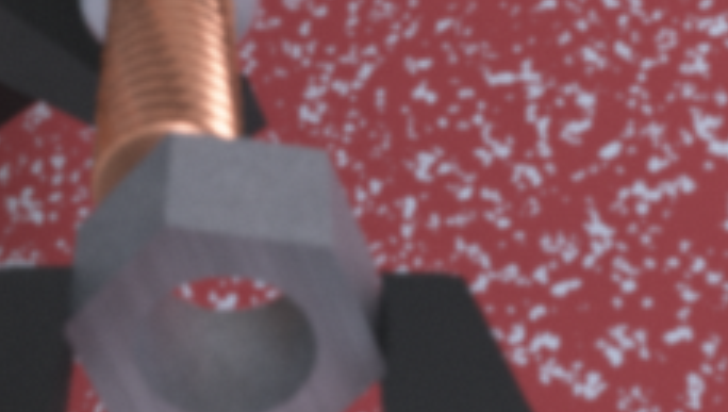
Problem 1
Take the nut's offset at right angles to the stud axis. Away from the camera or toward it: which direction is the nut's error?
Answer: Away from the camera.
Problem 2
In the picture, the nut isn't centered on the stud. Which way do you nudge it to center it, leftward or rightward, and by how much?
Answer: Leftward, 4.4 mm
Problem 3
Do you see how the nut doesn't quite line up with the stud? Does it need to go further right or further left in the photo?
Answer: It needs to go further left.
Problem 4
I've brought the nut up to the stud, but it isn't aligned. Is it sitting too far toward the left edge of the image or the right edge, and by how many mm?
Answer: The right edge, 4.4 mm
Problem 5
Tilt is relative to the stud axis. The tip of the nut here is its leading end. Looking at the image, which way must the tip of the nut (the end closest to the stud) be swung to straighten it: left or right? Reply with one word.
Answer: left
